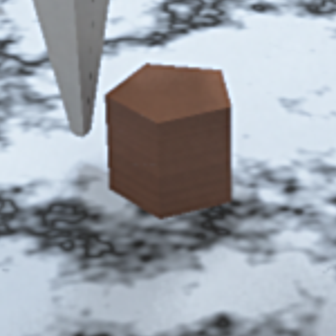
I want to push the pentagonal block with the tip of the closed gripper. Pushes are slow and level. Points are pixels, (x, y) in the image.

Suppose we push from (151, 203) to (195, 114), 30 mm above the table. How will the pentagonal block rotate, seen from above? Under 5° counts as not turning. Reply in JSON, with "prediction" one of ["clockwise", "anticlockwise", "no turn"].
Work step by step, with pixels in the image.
In the image, it goes mostly up.
The center of mass is at (173, 138). Projected to the push's height, it's at (172, 113).
The push's line passes right of the center of mass.
Pushing up, right of the center of mass, turns it counterclockwise.
Answer: {"prediction": "anticlockwise"}
